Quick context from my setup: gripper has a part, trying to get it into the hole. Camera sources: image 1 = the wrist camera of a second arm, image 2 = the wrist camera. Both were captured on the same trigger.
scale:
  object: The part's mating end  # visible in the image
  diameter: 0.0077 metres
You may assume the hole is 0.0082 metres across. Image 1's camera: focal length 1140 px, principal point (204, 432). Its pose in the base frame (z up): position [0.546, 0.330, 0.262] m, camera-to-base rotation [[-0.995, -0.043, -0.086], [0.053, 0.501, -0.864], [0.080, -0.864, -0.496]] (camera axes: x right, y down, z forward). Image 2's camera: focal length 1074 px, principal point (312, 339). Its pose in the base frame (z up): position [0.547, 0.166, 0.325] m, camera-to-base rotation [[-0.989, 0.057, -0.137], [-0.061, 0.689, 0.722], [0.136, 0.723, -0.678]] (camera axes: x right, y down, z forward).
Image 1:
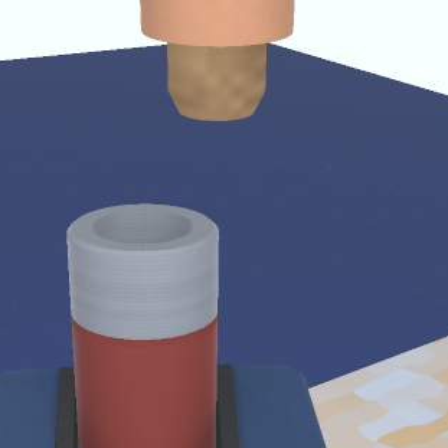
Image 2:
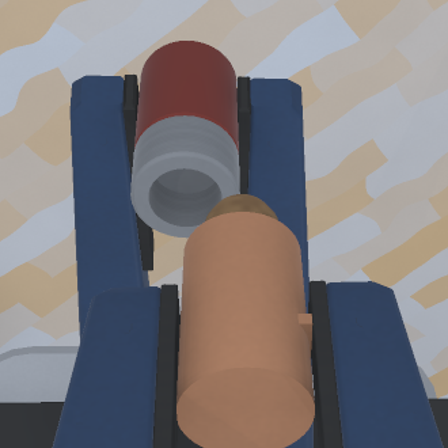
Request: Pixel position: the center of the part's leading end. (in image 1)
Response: (216, 110)
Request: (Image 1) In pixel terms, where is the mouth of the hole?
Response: (142, 226)
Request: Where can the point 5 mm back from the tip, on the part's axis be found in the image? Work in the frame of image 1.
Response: (217, 45)
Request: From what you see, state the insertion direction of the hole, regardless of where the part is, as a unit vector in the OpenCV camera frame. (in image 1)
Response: [-0.01, 0.87, 0.49]
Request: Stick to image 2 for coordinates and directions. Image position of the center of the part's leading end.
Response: (241, 216)
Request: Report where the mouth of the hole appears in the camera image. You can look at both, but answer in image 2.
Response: (185, 198)
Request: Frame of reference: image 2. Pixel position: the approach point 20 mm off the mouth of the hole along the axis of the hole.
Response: (181, 325)
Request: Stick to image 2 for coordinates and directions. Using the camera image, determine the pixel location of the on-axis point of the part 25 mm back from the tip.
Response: (245, 402)
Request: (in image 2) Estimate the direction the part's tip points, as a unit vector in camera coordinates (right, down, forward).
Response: [-0.06, -0.73, 0.68]
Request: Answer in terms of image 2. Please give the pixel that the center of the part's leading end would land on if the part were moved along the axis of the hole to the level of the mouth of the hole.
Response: (240, 169)
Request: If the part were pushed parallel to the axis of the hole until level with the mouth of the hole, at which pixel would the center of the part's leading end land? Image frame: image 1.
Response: (215, 209)
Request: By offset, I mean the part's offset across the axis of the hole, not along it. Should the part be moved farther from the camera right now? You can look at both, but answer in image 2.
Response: Yes
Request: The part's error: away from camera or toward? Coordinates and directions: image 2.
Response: Toward the camera.
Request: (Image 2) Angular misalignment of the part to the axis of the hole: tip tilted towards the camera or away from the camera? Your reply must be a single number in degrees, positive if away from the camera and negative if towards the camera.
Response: -1
